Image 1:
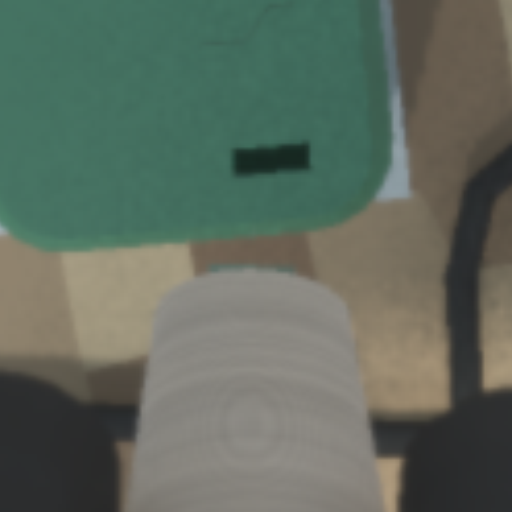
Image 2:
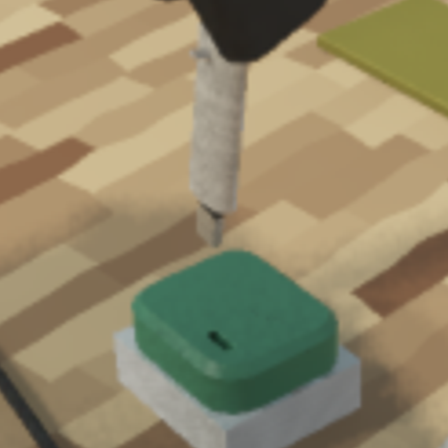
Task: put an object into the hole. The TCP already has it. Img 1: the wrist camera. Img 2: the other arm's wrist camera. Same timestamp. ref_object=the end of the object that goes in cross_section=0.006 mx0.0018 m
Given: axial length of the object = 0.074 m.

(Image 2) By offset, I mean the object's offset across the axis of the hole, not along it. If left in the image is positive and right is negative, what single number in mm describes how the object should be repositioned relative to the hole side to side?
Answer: -1.0 mm
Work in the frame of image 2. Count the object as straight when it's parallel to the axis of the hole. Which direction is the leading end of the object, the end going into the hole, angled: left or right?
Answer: left
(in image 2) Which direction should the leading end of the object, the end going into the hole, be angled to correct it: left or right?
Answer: right
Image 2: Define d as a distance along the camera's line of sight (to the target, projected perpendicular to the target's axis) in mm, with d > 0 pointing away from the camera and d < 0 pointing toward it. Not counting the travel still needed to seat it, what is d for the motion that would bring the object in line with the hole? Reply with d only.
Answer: -0.7
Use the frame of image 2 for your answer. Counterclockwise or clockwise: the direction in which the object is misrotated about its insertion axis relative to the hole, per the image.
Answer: clockwise
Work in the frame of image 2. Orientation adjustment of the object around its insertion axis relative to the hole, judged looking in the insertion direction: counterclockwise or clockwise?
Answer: counterclockwise
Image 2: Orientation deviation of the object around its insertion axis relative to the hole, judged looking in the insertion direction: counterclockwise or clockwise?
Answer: clockwise
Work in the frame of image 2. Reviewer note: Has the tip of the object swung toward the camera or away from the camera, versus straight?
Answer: The tip has swung 2° toward the camera.
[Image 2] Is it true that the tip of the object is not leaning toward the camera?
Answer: No
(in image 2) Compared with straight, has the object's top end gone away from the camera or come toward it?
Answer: Away
